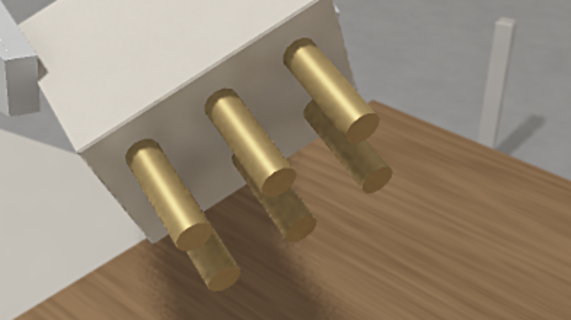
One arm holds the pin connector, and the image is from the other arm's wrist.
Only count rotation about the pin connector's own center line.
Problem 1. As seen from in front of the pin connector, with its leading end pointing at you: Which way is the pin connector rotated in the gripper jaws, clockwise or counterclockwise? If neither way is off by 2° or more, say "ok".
counterclockwise
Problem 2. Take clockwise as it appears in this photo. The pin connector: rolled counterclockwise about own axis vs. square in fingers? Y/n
yes
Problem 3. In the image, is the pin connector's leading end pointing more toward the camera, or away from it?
toward
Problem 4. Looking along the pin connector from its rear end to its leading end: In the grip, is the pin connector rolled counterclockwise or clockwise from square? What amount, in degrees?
clockwise, 30°
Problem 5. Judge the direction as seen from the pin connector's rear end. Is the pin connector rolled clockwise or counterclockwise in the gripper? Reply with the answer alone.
clockwise
